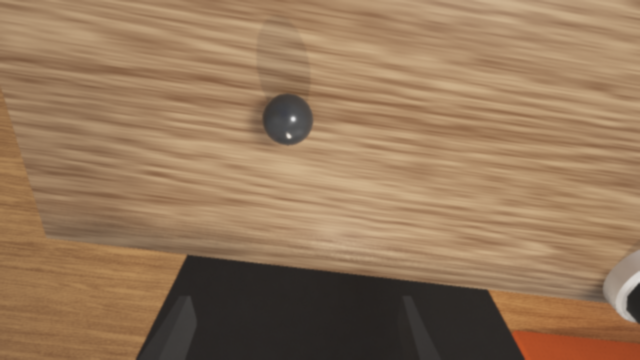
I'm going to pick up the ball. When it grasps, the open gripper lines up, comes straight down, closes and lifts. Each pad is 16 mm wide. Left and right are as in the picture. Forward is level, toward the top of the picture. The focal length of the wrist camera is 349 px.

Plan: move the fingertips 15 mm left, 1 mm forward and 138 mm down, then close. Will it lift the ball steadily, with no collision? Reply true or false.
false

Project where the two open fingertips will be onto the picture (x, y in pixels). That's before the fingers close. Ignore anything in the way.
(234, 149) and (341, 149)

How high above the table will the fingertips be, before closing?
20 mm

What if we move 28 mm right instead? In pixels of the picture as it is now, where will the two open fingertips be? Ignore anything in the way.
(269, 308) and (475, 308)

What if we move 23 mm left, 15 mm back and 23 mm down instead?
(164, 289) and (333, 289)

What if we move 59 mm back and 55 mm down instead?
(241, 302) and (370, 302)
